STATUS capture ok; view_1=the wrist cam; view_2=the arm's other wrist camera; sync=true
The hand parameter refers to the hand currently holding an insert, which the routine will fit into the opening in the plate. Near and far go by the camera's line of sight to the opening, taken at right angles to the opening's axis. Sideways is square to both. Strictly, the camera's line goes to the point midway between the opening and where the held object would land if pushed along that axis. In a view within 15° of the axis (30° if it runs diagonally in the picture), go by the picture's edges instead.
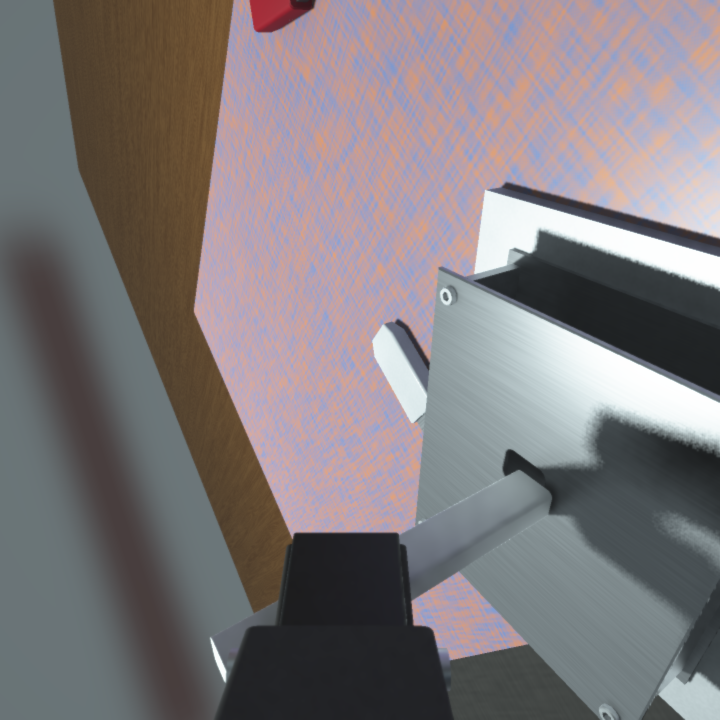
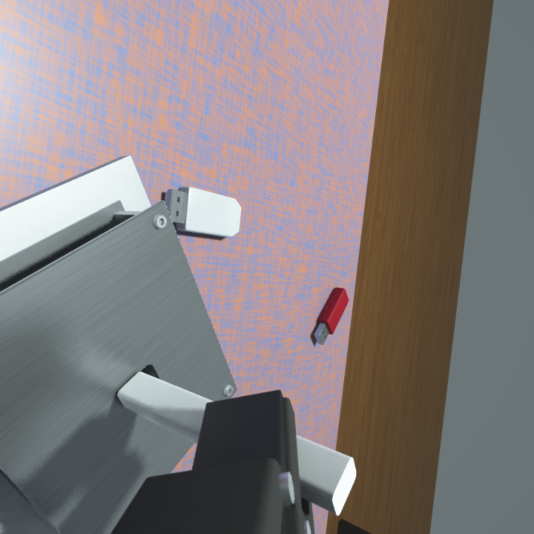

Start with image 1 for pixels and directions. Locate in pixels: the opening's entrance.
[522, 474]
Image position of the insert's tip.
[531, 492]
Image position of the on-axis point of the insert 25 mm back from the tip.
[452, 539]
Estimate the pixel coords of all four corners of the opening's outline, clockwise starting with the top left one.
[506, 446], [546, 475], [539, 504], [501, 474]
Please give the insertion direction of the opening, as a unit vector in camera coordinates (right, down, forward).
[0.83, -0.28, 0.48]
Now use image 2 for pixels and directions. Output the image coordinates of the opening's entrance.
[143, 384]
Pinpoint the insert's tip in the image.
[133, 389]
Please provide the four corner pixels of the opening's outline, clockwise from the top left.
[123, 387], [151, 361], [160, 381], [135, 406]
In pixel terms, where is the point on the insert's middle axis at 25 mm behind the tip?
[185, 413]
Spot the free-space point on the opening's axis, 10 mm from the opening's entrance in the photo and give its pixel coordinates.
[162, 392]
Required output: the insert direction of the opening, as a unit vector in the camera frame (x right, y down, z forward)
[-0.81, -0.10, 0.58]
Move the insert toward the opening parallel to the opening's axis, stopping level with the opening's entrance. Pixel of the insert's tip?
[131, 388]
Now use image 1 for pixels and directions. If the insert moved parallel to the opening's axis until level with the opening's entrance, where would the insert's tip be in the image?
[534, 491]
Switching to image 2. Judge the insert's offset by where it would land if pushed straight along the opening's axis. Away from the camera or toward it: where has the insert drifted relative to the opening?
Toward it
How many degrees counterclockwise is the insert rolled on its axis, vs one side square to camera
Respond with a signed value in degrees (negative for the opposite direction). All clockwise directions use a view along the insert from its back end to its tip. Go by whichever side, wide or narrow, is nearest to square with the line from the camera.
-24.8
